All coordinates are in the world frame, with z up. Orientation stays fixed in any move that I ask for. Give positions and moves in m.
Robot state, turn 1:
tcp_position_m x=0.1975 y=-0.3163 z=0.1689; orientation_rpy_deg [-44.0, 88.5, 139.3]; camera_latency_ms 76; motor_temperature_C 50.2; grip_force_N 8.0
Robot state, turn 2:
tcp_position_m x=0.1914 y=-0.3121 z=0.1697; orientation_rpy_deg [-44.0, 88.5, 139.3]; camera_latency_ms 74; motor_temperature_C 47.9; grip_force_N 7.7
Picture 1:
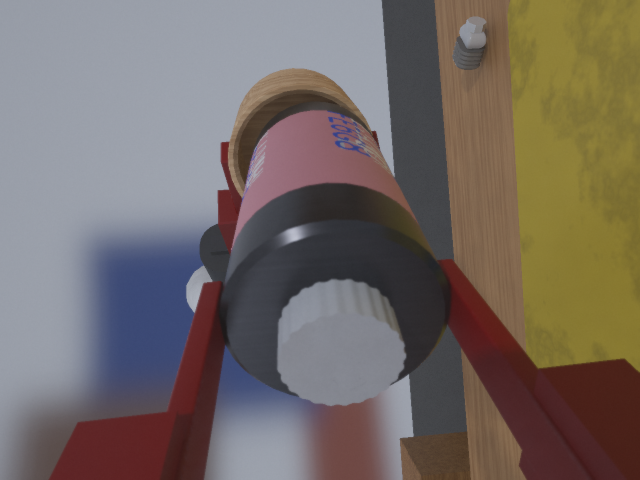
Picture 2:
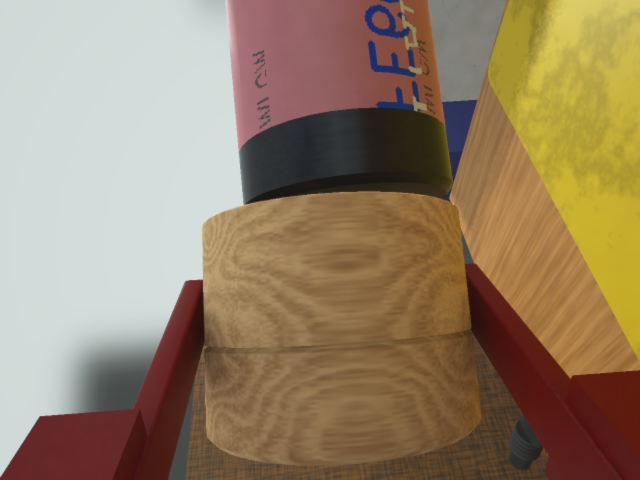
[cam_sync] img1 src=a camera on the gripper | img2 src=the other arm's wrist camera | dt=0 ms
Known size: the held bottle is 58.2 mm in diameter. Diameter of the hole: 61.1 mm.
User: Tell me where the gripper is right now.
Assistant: x=0.1914 y=-0.3121 z=0.1697
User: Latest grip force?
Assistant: 7.7 N
